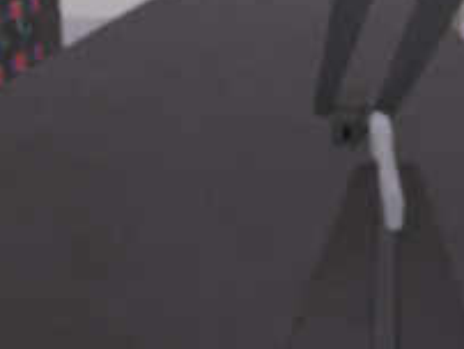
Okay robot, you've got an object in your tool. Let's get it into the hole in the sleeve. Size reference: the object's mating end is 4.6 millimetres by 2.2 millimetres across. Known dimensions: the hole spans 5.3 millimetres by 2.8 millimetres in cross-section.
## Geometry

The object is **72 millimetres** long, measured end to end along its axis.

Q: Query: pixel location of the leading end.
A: (377, 119)

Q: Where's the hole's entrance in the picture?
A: (346, 132)

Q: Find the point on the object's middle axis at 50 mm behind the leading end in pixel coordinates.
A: (387, 175)

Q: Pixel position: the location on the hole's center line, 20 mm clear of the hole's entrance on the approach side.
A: (341, 153)

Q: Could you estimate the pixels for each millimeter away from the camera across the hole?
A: 2.9

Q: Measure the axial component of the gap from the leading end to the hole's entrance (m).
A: 0.0005 m

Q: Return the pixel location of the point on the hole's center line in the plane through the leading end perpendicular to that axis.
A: (346, 133)

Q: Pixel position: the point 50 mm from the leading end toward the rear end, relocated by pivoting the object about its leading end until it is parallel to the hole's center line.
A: (372, 176)

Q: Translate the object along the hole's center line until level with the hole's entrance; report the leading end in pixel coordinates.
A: (377, 118)

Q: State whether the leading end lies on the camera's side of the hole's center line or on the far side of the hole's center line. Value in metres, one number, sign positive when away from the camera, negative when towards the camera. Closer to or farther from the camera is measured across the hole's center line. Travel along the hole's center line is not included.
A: -0.0064

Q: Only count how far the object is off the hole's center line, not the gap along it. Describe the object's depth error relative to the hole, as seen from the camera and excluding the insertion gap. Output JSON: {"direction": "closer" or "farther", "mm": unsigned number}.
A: {"direction": "closer", "mm": 6.4}

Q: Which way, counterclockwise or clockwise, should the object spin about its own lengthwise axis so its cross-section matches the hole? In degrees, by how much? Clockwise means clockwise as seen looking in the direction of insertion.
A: Can't tell exactly from this view: somewhere between 12° clockwise and 28° counterclockwise. I'd look again from closer, or from another side.

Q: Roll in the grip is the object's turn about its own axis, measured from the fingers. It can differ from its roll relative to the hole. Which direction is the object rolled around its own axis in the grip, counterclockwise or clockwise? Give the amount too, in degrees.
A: Can't tell exactly from this view: probably between 11° clockwise and 28° counterclockwise. A closer look or another angle would help.

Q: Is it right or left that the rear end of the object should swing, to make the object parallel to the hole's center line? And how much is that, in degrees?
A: Left, 4°

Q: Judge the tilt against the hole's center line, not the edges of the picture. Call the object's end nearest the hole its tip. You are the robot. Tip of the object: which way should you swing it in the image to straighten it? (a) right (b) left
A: a

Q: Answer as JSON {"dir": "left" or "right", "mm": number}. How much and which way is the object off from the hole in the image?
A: {"dir": "right", "mm": 8.9}

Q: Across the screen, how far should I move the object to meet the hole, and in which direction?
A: 8.9 mm to the left
